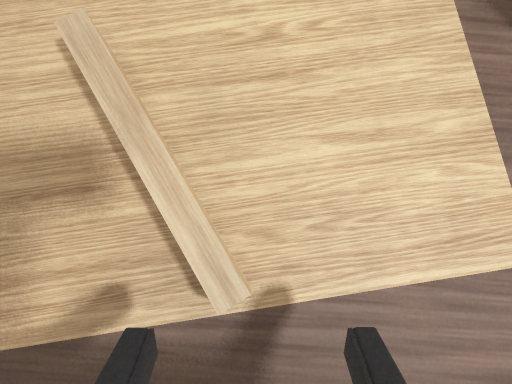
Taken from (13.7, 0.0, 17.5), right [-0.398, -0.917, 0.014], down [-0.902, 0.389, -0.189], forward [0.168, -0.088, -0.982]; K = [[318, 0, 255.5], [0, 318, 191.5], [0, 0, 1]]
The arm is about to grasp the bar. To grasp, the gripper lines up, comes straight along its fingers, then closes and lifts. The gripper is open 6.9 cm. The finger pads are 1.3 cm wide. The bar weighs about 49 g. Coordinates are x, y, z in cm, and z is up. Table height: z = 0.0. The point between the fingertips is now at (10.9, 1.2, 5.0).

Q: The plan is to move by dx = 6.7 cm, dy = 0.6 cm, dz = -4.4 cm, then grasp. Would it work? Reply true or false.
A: true
